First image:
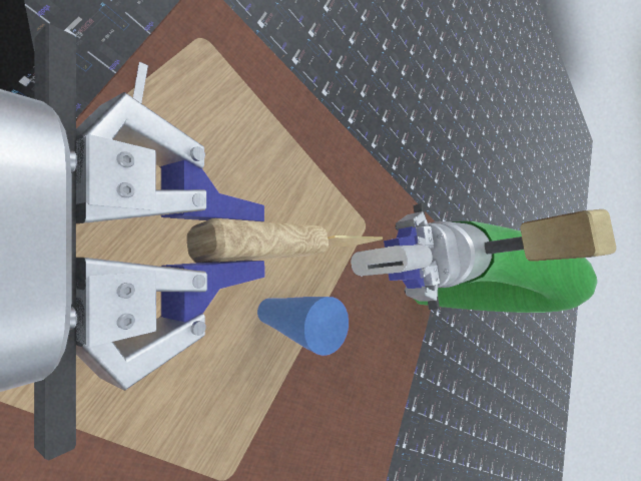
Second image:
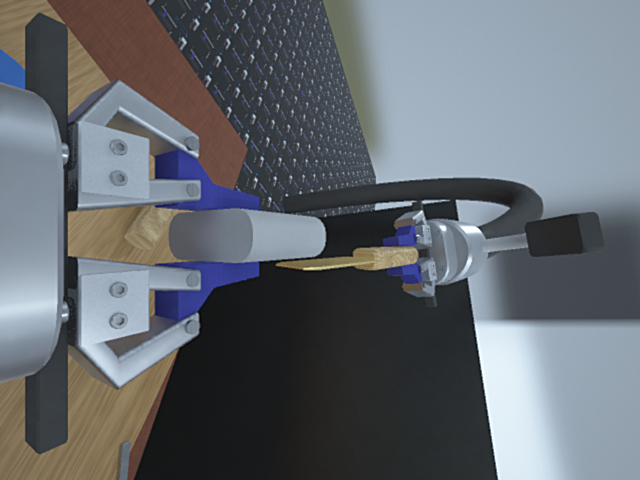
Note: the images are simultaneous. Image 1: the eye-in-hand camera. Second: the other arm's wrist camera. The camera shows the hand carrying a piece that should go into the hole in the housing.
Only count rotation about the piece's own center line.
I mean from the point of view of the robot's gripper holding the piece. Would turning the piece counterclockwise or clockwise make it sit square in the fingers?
clockwise

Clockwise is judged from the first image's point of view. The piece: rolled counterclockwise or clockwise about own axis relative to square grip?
counterclockwise
